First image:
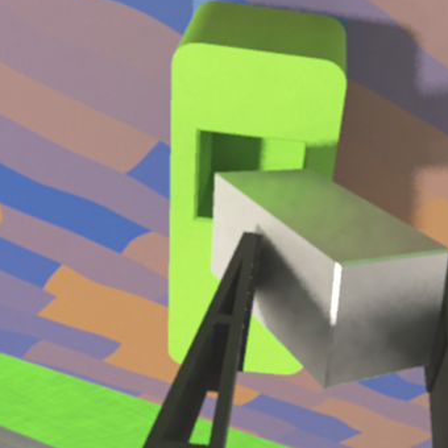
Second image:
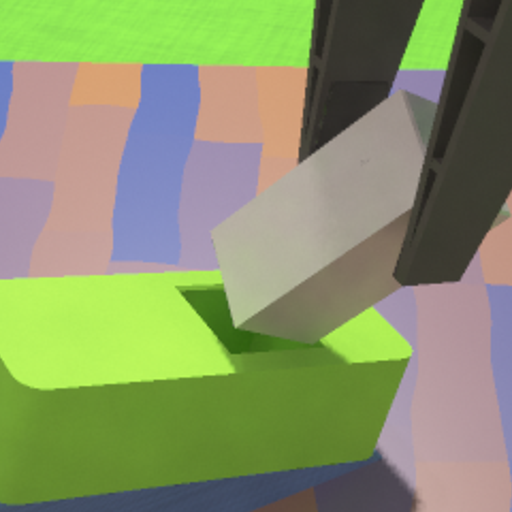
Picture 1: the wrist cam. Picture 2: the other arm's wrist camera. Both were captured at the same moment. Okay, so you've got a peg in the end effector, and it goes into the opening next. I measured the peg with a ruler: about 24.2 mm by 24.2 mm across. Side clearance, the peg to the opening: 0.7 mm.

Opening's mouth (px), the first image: (249, 182)
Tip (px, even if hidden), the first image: (259, 218)
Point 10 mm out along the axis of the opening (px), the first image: (245, 204)
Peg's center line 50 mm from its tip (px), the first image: (366, 300)
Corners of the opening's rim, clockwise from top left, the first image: (199, 131), (306, 144), (295, 229), (196, 218)
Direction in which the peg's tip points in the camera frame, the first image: [-0.52, -0.31, 0.80]
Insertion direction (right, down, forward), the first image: [-0.03, -0.55, 0.83]
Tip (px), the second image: (259, 289)
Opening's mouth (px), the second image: (252, 316)
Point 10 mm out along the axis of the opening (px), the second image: (264, 279)
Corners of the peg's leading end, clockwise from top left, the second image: (211, 235), (283, 254), (308, 342), (234, 327)
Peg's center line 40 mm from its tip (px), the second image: (391, 198)
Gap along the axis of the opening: 9.8 mm
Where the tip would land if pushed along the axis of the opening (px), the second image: (247, 326)
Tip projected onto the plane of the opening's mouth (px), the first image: (263, 196)

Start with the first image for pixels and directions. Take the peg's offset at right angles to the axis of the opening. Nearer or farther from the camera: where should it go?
nearer

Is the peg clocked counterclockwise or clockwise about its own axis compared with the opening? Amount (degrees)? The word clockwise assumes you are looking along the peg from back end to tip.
Clockwise, 2°

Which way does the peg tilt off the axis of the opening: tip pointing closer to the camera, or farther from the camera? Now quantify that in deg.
Farther, 19°

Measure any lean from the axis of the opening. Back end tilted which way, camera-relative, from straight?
Toward the camera.

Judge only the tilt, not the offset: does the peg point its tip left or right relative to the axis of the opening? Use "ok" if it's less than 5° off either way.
Left

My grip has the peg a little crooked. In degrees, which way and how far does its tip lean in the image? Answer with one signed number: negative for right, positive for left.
26°
